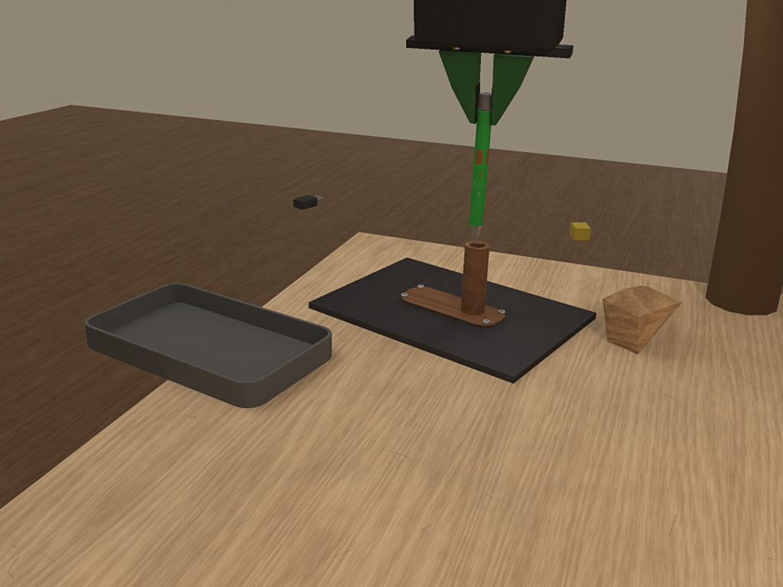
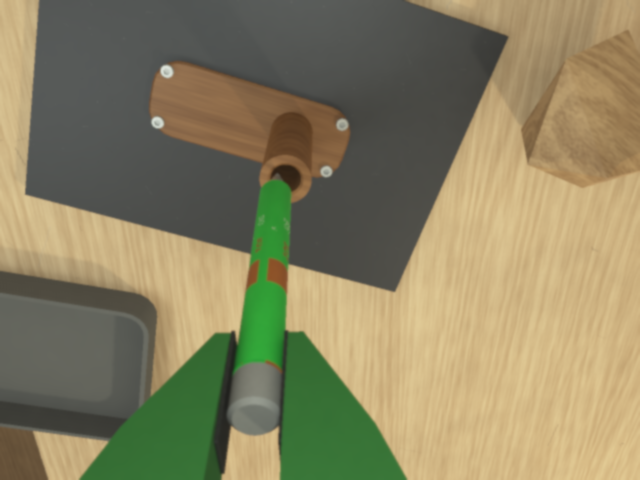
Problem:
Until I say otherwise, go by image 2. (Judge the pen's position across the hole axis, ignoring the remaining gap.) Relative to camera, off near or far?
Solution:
Near

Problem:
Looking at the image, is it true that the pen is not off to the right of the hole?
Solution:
Yes

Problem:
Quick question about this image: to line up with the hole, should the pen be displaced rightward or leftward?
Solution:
It should be displaced rightward.

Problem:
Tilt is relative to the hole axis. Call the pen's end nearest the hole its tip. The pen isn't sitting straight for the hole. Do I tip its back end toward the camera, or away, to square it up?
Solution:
Toward

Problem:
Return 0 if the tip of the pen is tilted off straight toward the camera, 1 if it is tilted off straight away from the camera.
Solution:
0

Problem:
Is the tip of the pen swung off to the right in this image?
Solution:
No.
